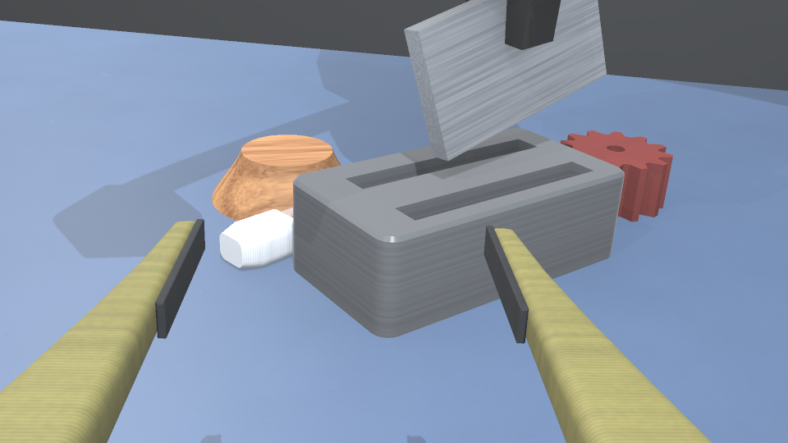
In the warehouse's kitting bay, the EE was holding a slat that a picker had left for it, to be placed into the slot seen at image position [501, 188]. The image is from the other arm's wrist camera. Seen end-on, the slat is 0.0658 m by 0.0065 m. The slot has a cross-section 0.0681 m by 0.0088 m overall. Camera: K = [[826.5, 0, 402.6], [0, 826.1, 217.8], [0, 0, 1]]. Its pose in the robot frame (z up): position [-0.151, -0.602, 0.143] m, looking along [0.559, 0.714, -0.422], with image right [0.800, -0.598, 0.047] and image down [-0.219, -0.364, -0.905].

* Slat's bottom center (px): (524, 113)
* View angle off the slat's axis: 68°
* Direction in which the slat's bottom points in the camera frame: [0.23, 0.86, 0.46]
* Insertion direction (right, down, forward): [-0.05, 0.91, 0.42]
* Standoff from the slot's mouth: 15.5 mm
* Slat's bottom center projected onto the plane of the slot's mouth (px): (518, 162)

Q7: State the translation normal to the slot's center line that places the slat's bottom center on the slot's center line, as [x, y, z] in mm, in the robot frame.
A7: [-18.8, -12.2, 0.0]

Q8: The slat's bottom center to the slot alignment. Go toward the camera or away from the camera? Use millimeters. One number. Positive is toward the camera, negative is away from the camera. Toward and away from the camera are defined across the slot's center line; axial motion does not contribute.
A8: +22.0

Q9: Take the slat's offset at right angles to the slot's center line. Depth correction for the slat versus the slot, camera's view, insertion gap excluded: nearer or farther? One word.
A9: nearer

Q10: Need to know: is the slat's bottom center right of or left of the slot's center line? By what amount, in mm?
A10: Right, 4.4 mm

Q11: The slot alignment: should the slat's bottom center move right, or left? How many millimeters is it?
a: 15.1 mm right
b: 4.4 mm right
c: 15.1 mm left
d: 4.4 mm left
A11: d

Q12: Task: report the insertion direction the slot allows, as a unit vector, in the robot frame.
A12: [0.00, 0.00, -1.00]

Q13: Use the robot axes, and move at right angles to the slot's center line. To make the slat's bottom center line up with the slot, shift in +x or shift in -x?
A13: -x

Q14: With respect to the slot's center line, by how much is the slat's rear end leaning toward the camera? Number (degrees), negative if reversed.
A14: +6

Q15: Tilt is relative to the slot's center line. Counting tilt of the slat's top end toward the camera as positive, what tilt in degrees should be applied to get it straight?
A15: -6°

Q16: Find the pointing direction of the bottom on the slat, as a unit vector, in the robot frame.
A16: [0.25, -0.12, -0.96]

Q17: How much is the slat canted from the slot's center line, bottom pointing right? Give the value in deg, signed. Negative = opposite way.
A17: +15
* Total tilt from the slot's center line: 16°
